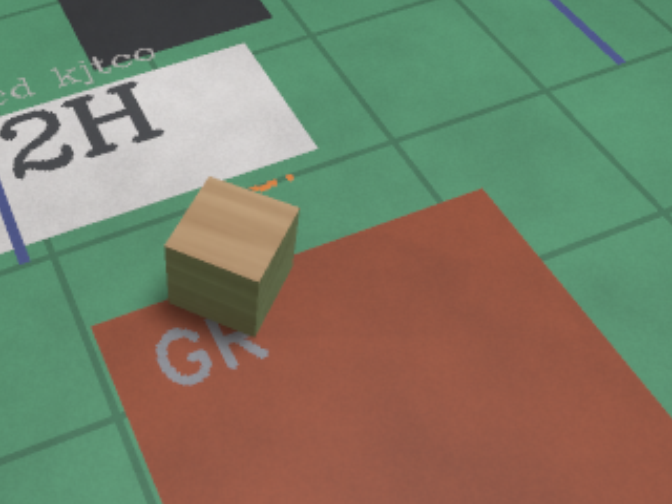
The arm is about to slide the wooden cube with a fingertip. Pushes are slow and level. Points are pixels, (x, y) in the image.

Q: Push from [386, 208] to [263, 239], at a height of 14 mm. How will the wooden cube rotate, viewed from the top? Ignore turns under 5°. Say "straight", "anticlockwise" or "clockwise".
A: straight

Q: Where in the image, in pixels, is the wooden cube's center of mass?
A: [232, 257]

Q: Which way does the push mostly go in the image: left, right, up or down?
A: left
